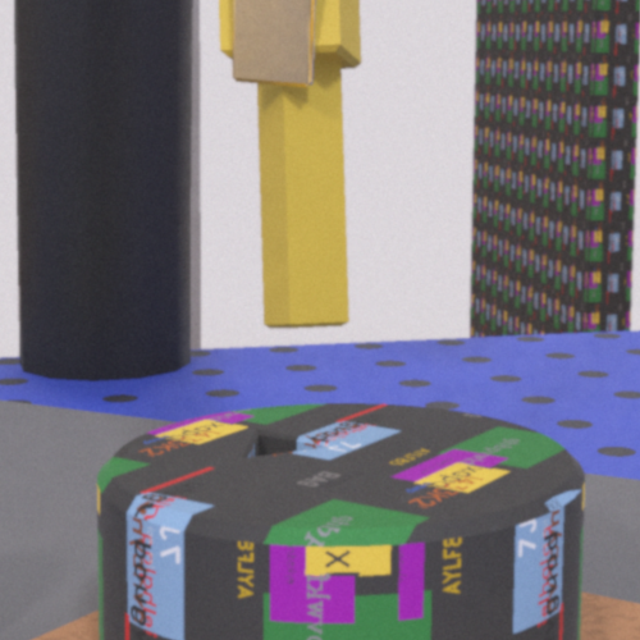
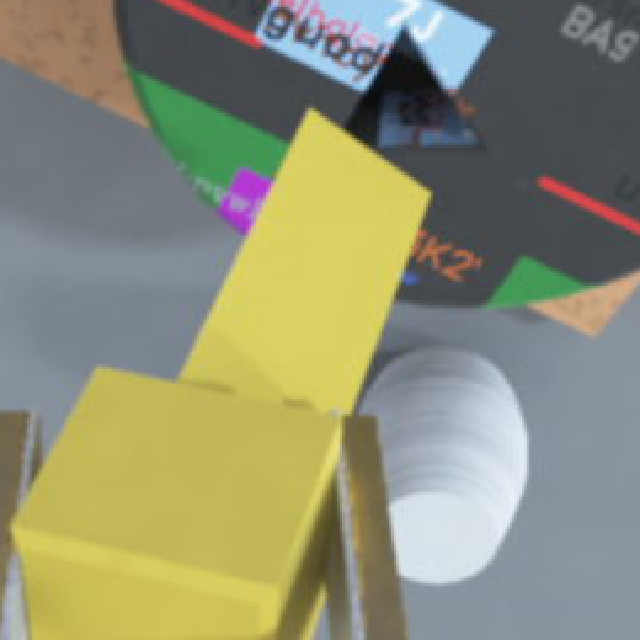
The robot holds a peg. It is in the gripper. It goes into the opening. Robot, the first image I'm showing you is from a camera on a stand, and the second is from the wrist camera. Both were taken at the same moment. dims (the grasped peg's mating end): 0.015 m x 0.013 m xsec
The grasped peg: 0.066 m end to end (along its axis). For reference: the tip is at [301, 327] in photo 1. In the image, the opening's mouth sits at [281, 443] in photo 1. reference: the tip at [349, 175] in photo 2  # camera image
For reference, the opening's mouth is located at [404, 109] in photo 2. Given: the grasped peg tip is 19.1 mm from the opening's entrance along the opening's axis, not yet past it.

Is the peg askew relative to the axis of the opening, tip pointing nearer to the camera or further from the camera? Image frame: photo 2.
nearer
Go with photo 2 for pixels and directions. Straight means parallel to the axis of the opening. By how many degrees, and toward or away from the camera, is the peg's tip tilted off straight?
4 degrees, toward the camera.
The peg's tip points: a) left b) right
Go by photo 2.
b
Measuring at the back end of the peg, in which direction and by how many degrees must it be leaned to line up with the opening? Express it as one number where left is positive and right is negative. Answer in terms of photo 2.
-10°
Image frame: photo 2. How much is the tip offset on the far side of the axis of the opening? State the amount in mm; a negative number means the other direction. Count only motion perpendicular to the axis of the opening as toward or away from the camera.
-2.3
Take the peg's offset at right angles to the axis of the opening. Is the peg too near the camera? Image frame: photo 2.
Yes
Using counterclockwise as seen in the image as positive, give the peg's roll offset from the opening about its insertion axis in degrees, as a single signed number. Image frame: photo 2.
24
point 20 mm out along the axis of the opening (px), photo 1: [281, 327]
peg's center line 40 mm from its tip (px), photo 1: [294, 94]
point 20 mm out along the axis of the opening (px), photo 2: [396, 203]
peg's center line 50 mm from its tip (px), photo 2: [203, 511]
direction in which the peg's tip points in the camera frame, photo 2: [0.31, -0.69, 0.65]
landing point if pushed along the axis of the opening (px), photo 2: [360, 87]
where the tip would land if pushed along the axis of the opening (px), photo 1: [300, 436]
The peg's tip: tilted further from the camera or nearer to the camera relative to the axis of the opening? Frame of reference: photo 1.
nearer
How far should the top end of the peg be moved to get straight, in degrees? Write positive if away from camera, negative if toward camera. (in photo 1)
-10°
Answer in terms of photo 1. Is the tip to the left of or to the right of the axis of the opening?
right
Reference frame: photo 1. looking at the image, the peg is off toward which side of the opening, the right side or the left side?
the right side
